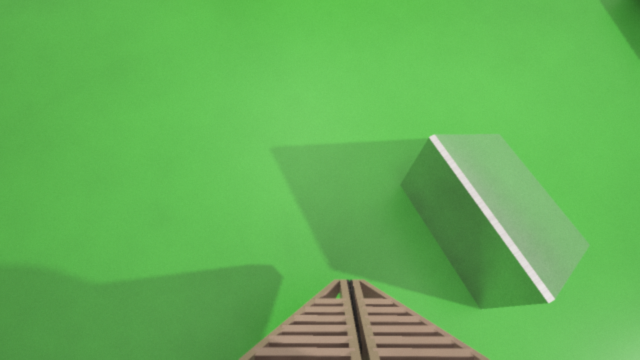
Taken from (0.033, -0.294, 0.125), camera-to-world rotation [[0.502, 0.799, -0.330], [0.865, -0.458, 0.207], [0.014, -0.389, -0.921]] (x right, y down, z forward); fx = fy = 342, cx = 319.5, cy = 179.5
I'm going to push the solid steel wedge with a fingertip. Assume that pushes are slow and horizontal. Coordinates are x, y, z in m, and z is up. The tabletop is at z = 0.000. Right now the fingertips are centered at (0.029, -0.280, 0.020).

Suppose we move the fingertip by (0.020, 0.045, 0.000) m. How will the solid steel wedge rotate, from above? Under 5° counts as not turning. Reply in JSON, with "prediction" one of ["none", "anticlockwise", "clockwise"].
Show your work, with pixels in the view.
The push goes from (349, 285) to (510, 267).
In the view, it goes mostly right.
The center of mass is at (490, 212). Projected to the push's height, it's at (500, 205).
The push's line passes below the center of mass.
Pushing right, below the center of mass, turns it counterclockwise.
Answer: {"prediction": "anticlockwise"}

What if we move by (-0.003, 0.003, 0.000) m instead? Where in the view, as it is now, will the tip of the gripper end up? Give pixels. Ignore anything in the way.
(351, 269)

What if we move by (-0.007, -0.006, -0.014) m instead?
(320, 280)

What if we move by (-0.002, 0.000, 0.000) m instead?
(344, 278)

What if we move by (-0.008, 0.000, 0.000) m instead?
(334, 260)
